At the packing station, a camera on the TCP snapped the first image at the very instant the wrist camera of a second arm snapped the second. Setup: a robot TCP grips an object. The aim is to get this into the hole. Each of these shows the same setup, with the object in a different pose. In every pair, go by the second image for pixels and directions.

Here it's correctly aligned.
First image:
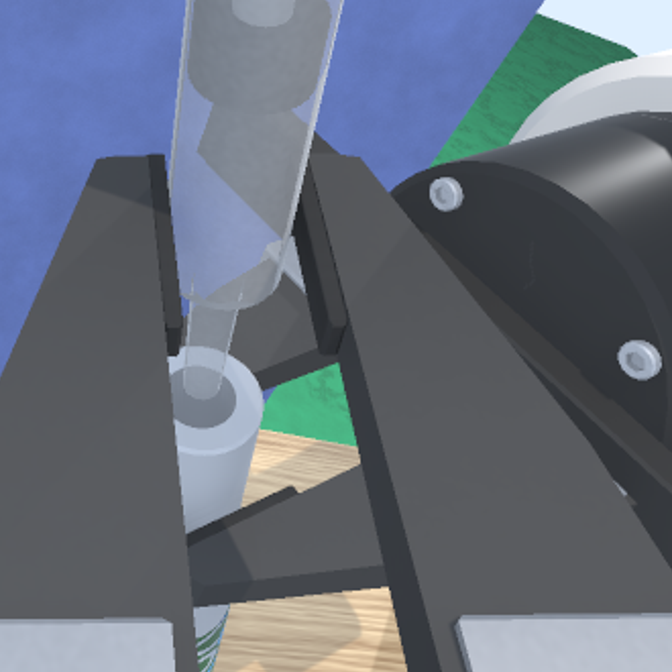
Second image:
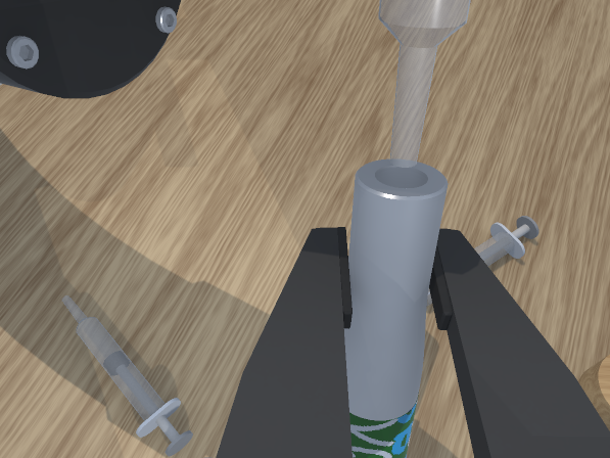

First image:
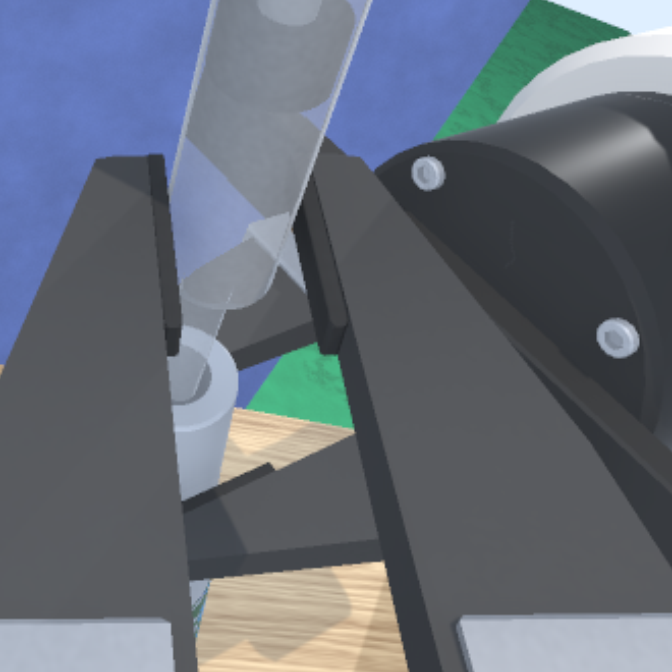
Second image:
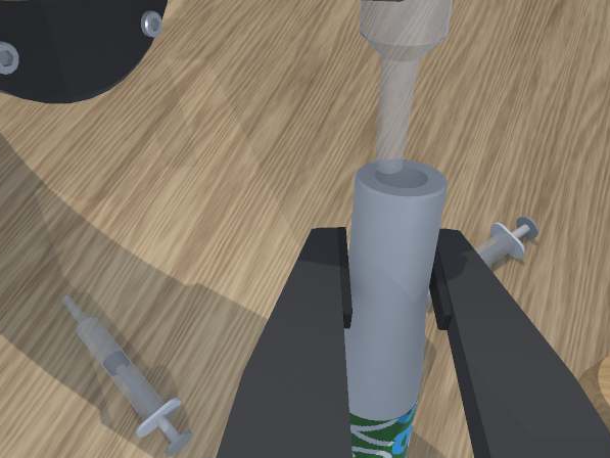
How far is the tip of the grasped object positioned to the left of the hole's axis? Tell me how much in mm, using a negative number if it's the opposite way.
2

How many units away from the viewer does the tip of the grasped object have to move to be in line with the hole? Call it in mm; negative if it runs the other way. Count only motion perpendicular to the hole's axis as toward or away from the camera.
-1
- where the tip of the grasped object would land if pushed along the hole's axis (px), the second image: [387, 173]

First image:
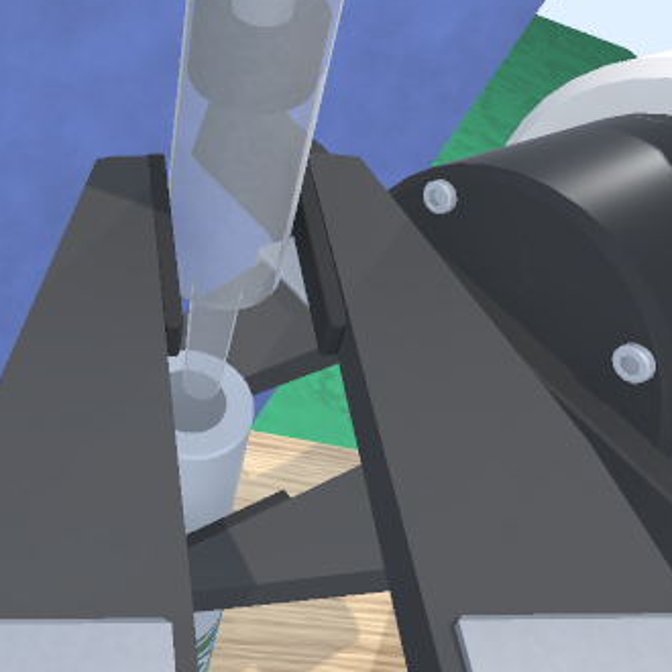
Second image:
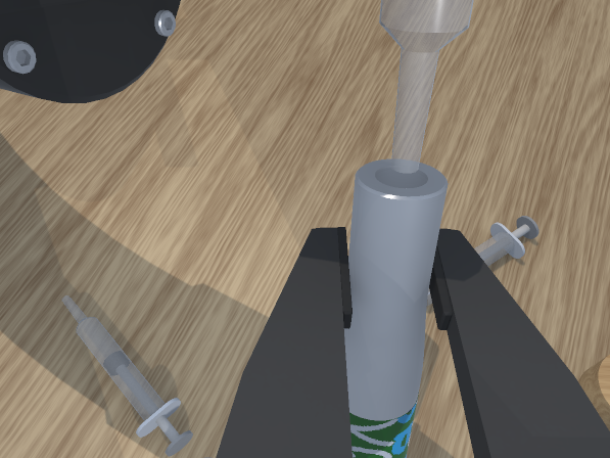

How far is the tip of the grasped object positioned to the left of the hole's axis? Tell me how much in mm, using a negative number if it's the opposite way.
0

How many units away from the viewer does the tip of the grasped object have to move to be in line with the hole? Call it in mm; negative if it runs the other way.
1
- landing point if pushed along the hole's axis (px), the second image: [402, 180]

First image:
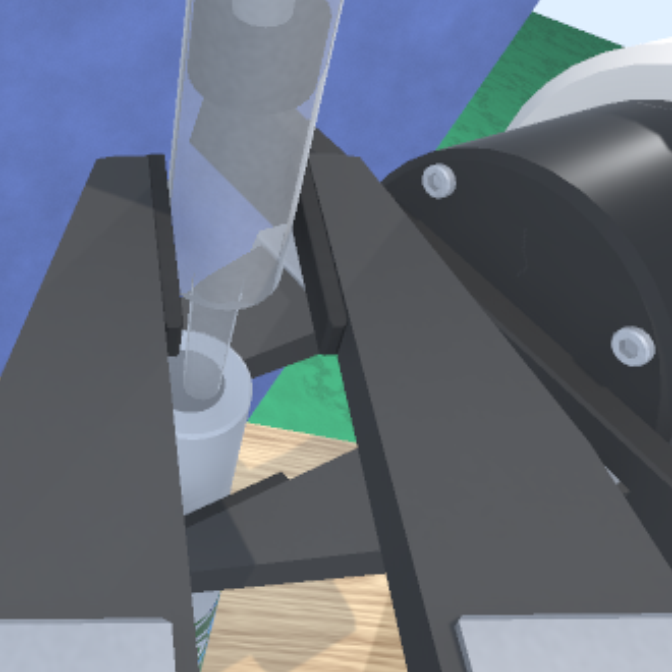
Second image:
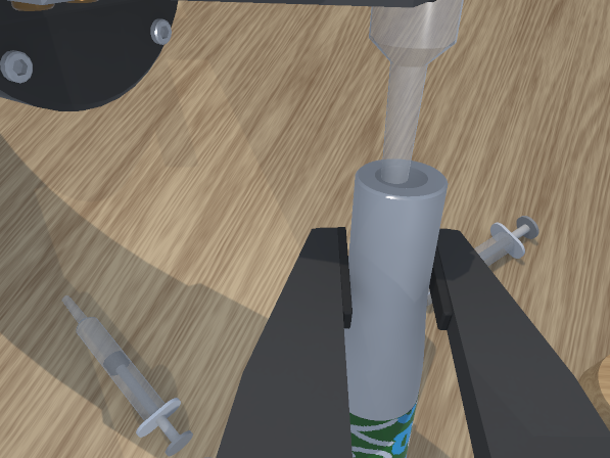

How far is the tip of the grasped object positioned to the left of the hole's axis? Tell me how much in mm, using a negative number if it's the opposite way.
1

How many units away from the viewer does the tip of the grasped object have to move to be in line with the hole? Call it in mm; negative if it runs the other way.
1
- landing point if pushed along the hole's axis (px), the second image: [394, 179]

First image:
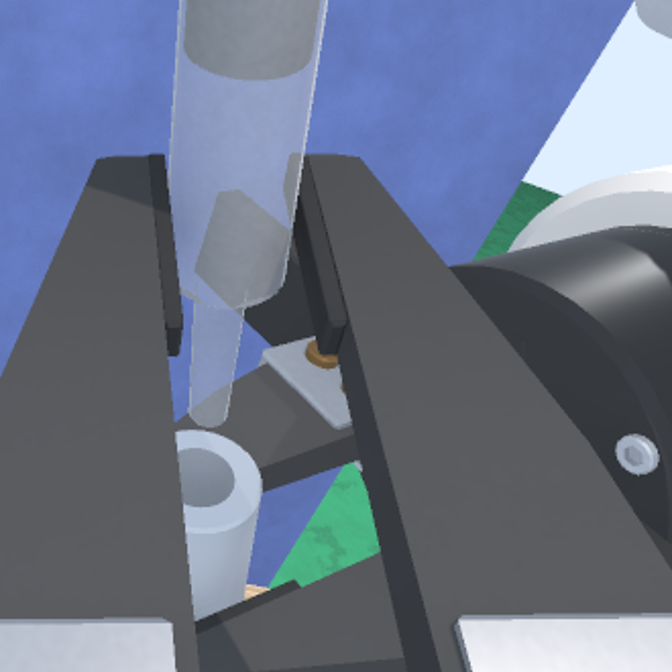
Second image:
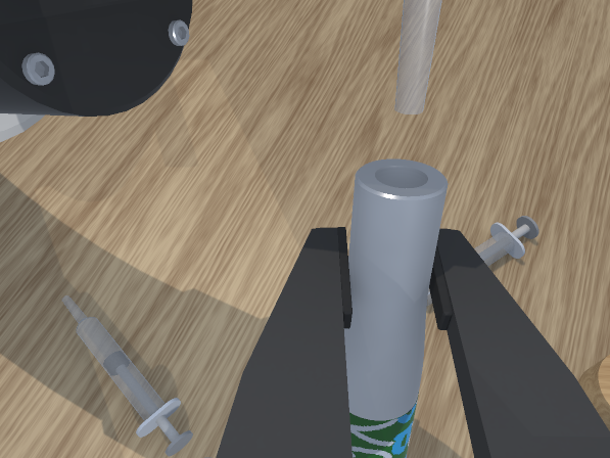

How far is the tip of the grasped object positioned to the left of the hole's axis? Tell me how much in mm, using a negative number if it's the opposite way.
0

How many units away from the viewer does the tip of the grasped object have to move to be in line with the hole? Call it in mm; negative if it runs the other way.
0
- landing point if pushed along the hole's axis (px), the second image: [400, 176]
